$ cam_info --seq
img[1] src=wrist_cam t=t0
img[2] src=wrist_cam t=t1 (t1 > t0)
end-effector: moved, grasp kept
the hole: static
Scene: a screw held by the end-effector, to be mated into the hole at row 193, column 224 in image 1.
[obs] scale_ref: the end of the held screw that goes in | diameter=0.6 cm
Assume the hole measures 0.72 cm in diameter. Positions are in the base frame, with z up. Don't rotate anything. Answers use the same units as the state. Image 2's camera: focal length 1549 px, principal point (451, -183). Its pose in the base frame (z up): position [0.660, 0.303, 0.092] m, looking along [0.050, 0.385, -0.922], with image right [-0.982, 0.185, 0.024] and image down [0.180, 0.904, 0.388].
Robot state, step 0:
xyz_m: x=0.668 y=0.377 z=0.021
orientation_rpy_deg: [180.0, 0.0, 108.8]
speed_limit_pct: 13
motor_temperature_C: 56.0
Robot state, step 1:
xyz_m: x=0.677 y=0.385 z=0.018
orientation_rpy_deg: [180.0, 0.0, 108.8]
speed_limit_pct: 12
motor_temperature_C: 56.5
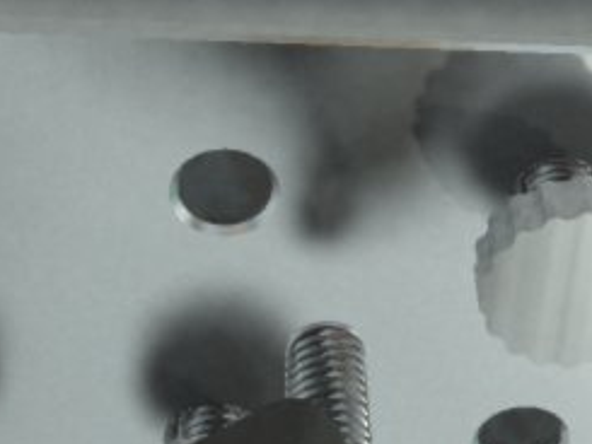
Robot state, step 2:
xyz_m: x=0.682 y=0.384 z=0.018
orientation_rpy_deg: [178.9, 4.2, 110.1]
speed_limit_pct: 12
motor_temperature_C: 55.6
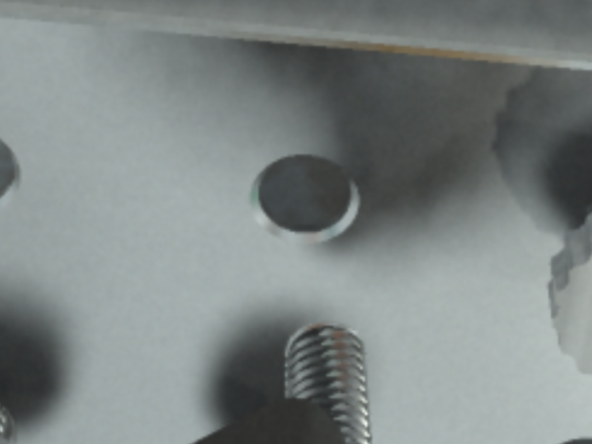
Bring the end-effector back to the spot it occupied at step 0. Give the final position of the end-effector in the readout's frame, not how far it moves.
x=0.668 y=0.377 z=0.021
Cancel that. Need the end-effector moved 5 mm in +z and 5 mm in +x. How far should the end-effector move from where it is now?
x=0.005 y=0.000 z=0.005
